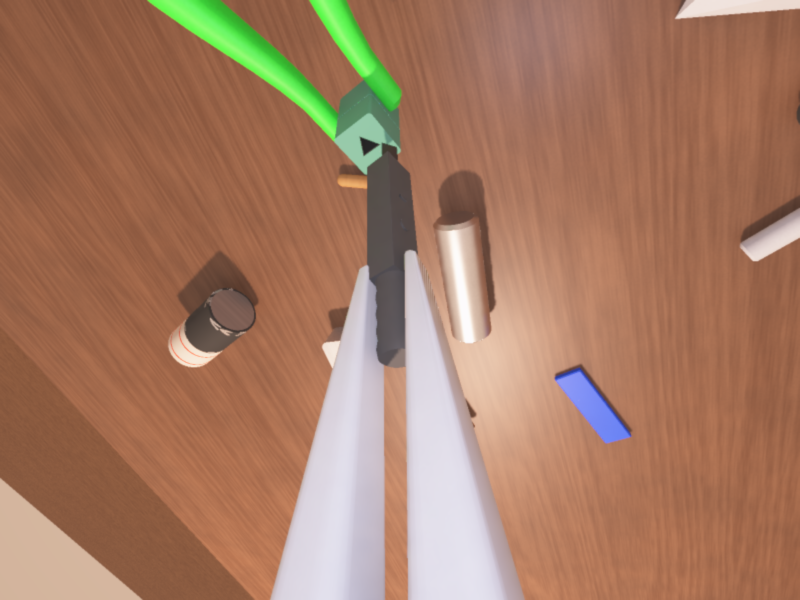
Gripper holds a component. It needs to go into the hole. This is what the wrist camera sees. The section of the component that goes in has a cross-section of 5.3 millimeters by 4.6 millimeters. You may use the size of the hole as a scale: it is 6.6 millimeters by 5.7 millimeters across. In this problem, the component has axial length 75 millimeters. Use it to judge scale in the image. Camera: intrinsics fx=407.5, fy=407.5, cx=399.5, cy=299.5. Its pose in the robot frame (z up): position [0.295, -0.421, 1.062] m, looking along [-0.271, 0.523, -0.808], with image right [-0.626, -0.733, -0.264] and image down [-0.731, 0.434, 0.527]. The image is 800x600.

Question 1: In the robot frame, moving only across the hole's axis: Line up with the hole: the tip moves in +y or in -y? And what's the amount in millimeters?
+y, 5 mm
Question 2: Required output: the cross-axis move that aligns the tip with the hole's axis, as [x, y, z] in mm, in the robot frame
[3.3, 5.5, 1.5]
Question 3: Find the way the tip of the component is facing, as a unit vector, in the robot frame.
[0.46, -0.01, -0.89]
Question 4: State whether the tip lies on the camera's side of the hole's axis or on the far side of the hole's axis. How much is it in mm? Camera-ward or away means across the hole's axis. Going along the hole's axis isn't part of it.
Camera's side, 1 mm
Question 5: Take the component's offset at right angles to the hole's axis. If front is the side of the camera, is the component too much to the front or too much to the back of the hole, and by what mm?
Too much to the front, 1 mm.
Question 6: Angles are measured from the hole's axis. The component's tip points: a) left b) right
a
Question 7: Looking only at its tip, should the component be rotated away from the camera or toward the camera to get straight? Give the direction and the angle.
Away from the camera, 3°
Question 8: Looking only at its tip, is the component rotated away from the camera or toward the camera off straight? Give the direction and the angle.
Toward the camera, 3°
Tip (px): (387, 148)
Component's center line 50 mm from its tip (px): (393, 267)
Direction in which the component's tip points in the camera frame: [-0.05, -0.81, 0.58]
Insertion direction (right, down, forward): [-0.02, -0.78, 0.62]
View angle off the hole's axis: 31°
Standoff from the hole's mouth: 3 mm
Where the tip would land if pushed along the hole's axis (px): (387, 142)
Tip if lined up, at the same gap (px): (367, 151)
